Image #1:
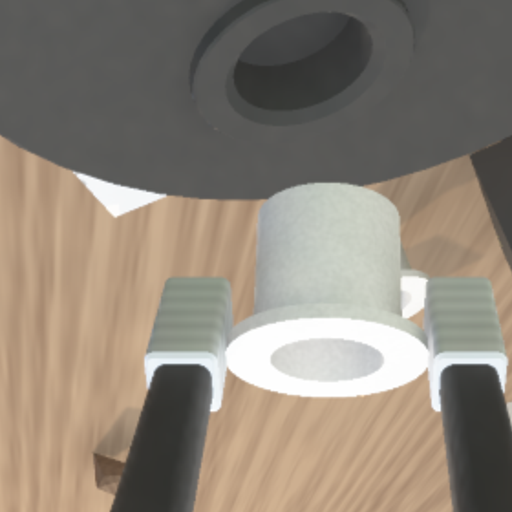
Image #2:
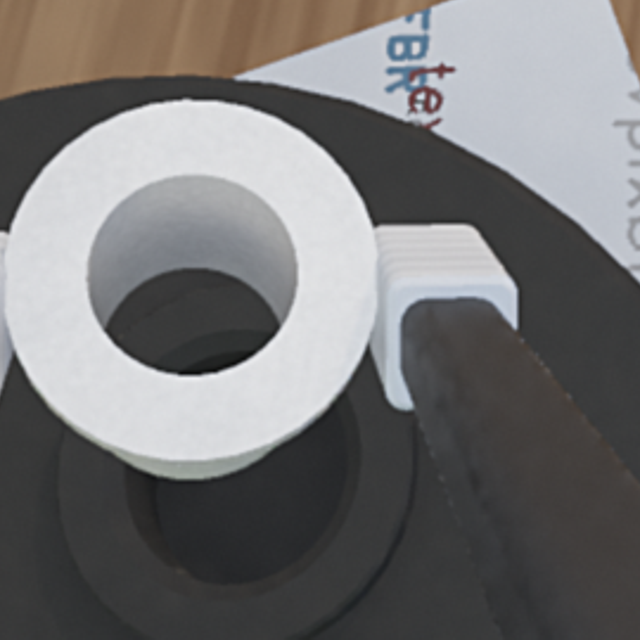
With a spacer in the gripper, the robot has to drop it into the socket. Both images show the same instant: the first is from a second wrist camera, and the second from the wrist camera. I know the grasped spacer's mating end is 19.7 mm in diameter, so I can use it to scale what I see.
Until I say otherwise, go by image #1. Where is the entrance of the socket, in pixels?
(307, 72)
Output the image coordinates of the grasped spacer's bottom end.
(328, 220)
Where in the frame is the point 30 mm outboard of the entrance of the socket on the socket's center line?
(371, 243)
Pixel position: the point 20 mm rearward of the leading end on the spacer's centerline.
(327, 353)
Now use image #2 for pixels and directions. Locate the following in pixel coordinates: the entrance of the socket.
(229, 461)
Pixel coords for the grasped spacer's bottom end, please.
(193, 356)
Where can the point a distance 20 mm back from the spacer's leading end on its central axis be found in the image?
(192, 277)
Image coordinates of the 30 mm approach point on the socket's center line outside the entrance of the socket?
(116, 381)
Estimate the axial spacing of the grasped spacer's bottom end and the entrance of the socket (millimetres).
23 mm
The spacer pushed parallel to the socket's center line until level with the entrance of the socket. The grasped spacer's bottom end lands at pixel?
(270, 420)
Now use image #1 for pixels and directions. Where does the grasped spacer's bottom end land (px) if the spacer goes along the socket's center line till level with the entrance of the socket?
(282, 93)
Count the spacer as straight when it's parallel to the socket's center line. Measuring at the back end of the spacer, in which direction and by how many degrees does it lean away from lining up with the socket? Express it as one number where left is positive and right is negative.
+18°
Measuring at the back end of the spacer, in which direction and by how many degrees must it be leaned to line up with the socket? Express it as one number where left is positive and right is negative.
-18°
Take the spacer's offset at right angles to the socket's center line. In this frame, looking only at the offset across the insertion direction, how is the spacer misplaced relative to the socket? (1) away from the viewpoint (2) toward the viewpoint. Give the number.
1
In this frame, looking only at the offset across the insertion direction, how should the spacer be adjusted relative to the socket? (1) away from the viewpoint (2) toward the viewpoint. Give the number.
2
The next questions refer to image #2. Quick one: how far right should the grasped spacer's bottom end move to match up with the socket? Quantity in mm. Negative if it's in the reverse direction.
-4
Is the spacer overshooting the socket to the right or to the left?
right
